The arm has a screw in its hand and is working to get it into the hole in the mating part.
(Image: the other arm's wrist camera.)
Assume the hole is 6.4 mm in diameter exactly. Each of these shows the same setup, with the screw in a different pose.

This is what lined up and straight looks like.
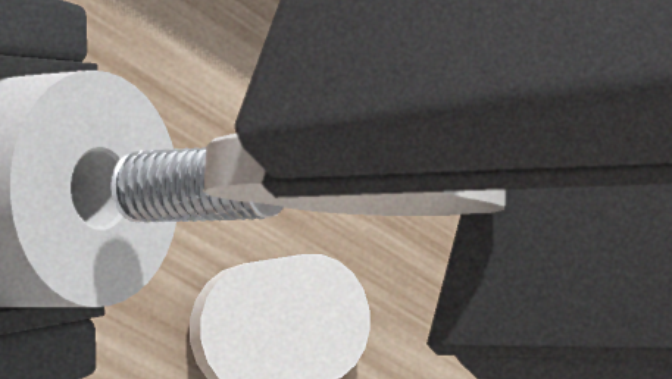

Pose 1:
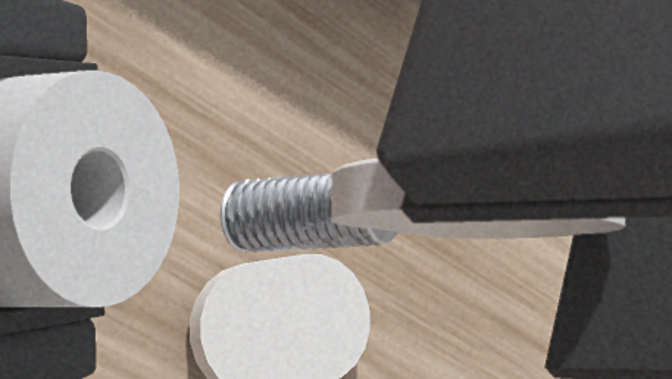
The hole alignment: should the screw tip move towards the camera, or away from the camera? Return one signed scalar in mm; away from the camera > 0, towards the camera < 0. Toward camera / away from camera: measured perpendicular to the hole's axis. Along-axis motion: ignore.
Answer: -2.0
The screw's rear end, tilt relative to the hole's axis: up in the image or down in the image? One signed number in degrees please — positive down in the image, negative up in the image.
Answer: -2
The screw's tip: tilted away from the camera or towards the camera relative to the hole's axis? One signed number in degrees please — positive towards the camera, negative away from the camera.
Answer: 1
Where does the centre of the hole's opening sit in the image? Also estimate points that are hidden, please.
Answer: [101, 188]
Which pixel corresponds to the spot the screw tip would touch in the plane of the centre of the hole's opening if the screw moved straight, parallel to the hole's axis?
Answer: [119, 220]

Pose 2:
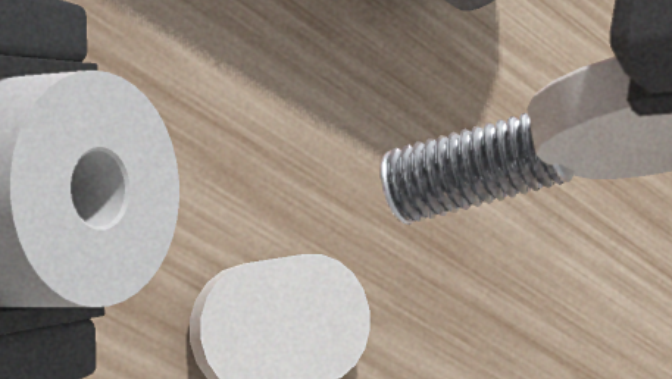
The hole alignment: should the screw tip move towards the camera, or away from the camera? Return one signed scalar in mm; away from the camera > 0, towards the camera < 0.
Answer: -1.4
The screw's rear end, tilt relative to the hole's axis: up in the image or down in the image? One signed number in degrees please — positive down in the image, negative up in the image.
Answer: -12
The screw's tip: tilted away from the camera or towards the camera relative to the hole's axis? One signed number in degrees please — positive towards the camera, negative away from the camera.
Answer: 10
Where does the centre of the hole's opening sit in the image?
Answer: [101, 188]
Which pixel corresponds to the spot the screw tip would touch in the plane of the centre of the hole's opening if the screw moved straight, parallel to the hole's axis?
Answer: [112, 198]

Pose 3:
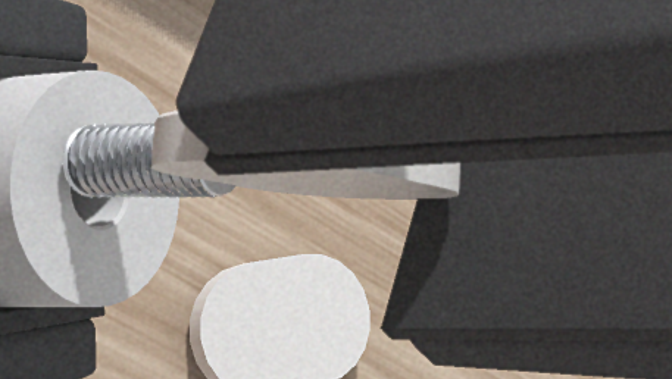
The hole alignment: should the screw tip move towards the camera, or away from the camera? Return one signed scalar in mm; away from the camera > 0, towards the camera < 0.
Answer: 2.4
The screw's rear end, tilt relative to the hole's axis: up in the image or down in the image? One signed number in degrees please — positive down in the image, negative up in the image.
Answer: 2
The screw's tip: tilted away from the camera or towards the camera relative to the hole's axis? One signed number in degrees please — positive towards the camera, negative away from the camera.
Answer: 0
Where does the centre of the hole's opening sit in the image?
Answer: [101, 188]
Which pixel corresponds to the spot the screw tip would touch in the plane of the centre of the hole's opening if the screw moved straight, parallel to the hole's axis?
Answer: [78, 161]

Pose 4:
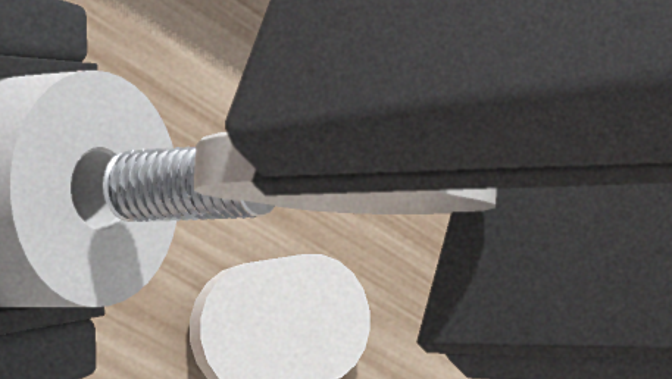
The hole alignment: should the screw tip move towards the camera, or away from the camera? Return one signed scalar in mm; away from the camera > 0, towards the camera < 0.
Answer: 0.1
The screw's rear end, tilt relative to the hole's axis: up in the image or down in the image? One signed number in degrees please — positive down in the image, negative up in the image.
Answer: 0
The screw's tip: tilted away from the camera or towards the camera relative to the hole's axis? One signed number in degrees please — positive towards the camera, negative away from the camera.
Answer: 0
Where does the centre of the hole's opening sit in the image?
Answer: [101, 188]
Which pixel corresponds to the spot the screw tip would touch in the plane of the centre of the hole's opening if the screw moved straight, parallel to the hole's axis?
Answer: [100, 187]

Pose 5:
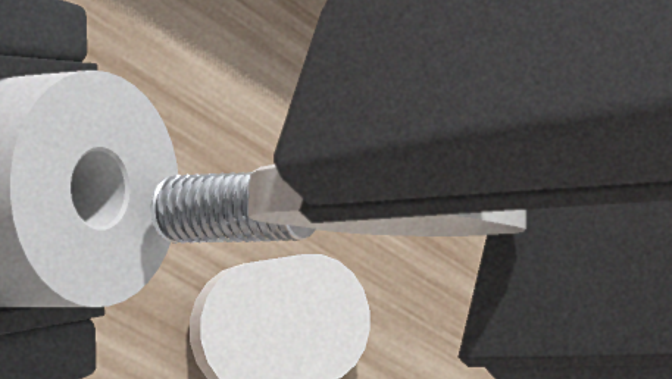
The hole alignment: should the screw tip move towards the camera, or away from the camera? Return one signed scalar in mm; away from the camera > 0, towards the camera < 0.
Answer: -6.5
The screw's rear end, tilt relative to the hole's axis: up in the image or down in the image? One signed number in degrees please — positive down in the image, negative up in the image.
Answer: 0
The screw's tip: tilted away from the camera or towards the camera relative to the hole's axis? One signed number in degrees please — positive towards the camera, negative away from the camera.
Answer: 2
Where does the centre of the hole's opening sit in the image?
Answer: [101, 188]
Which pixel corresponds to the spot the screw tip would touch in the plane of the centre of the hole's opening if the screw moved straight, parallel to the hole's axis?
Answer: [154, 209]

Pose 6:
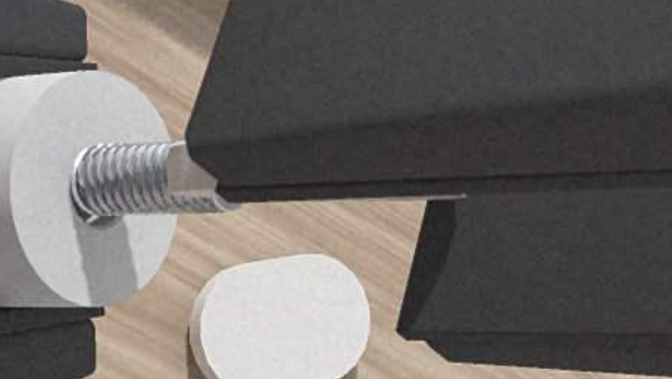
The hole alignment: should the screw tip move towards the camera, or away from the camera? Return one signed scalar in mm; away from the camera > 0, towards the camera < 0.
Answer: 1.1
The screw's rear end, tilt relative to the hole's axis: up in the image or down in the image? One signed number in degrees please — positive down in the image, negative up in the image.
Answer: 0
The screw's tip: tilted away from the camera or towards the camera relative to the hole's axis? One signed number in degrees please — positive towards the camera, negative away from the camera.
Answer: 2
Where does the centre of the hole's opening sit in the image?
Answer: [101, 188]
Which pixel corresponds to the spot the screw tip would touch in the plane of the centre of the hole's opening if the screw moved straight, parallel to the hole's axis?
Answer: [91, 180]

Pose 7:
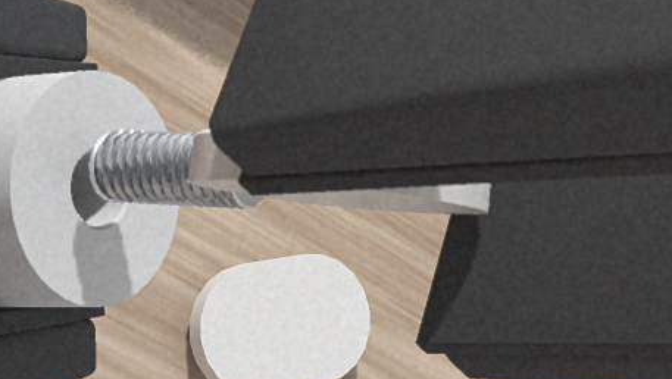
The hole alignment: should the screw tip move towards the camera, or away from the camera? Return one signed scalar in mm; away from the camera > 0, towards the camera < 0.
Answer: 1.9
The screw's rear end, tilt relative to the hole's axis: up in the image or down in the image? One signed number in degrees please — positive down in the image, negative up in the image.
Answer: 4
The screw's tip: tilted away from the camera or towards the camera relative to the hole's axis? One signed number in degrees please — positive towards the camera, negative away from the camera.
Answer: 2
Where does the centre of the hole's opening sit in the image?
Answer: [101, 188]
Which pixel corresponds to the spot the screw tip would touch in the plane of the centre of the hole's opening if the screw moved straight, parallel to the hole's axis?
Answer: [83, 167]
